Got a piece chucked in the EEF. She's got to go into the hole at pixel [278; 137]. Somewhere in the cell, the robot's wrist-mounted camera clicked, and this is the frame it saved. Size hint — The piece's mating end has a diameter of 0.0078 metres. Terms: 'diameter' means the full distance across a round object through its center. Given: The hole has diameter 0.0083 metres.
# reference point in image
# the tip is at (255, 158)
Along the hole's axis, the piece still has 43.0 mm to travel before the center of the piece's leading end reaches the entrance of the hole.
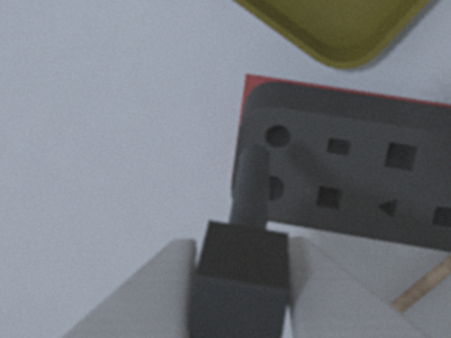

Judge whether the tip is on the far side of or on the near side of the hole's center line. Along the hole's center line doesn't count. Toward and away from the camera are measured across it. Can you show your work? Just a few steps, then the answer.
Tip at (255, 158), hole at (278, 137)
Gap along the axis ≈ 43.0 mm
Pushed straight in, it lands at (265, 96)
Its miss has a component of 38.8 px to the near side
Scale that way ≈ 2.83 px/mm
Offset = 38.8 / 2.83 = 13.7 mm
=> Near side

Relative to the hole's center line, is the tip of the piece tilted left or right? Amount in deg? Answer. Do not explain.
1° left

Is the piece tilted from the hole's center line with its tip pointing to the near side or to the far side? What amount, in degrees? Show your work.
If it were straight, the piece would be seen about 28° from end-on
It's seen about 19° from end-on
Its rear end leans 28 - 19 = 9° to the near side, so its tip points to the far side
=> 9° to the far side

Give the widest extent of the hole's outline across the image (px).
25

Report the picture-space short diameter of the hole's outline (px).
23

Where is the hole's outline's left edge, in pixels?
(265, 135)

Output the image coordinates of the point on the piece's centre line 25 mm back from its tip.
(251, 196)

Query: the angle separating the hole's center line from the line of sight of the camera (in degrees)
26

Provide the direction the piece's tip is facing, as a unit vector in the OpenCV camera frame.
[0.09, -0.16, 0.98]
